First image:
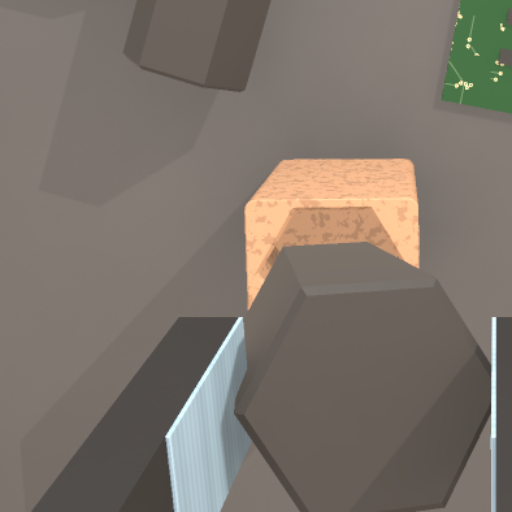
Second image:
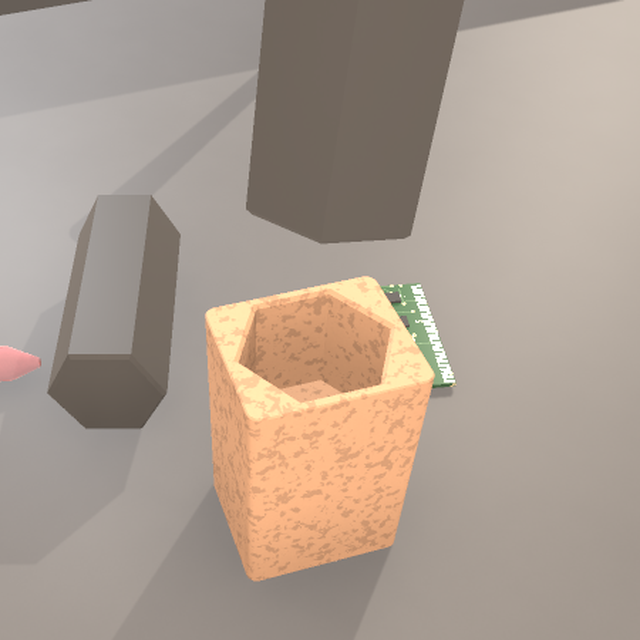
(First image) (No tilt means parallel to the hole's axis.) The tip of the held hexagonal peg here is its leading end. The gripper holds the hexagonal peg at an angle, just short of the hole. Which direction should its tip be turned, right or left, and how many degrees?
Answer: Right, 6 degrees

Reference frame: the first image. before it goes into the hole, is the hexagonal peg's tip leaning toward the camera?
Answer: no

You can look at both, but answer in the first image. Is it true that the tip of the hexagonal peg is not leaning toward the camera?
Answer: Yes

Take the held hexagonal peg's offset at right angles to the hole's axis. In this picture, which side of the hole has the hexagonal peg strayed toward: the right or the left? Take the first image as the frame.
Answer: It has strayed toward the right.

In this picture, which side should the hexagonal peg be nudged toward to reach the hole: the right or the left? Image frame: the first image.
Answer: It should be nudged toward the left.
